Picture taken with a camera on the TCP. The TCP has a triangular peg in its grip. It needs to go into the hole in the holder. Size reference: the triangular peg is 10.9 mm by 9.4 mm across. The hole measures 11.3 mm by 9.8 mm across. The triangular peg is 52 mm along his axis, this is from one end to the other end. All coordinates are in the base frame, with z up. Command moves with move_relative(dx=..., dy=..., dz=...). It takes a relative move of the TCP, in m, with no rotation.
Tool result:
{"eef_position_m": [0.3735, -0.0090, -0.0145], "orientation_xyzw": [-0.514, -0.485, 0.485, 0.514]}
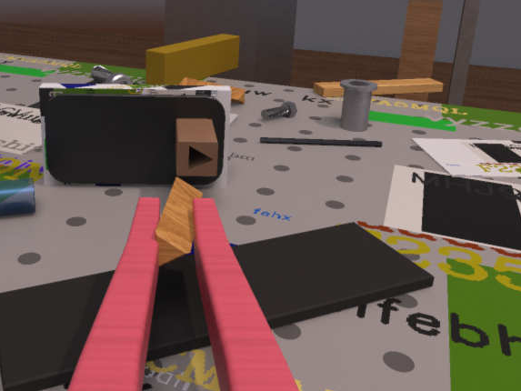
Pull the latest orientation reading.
[-0.514, -0.485, 0.485, 0.514]
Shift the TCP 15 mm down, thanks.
move_relative(dx=0.0000, dy=0.0000, dz=-0.0150)
